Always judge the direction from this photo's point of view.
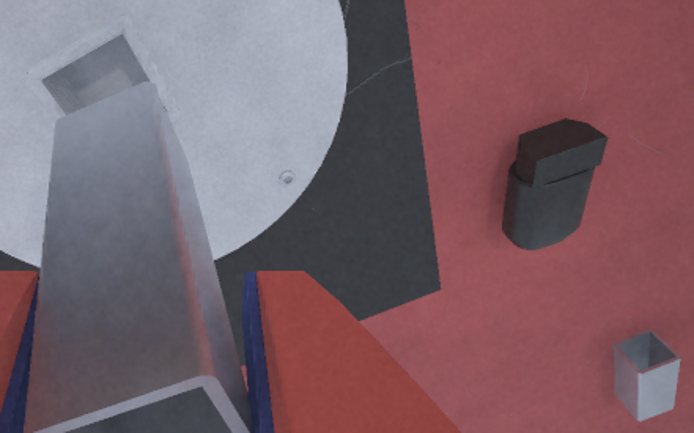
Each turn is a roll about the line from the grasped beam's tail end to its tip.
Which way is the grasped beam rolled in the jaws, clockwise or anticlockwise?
anticlockwise
